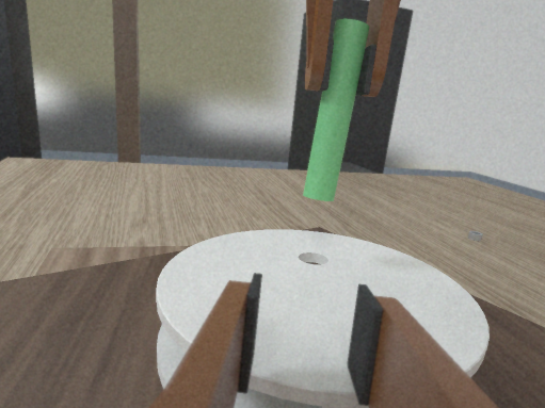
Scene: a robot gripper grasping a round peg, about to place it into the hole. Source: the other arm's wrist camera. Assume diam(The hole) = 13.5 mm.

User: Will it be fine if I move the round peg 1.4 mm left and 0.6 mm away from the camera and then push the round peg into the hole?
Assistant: No. That move goes the wrong way. Swing the round peg's tail end 3° left and 6° towards the camera, pivoting on its tip. Shift the round peg 1.4 mm right and 0.6 mm away from the camera. Then guide it straight in.

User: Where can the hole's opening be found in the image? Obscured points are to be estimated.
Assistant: (313, 258)

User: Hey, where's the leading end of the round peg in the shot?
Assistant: (318, 197)

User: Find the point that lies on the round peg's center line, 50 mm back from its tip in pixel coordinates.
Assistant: (342, 73)

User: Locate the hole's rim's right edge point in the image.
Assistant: (328, 260)

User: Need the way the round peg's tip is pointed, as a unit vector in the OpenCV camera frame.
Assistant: [-0.17, 0.96, 0.24]

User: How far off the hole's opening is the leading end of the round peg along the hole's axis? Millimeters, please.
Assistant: 28.0 mm

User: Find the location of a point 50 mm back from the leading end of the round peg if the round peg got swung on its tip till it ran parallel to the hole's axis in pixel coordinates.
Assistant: (335, 71)

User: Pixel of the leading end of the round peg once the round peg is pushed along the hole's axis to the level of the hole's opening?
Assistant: (310, 258)

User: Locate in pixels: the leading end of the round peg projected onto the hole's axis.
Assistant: (321, 197)
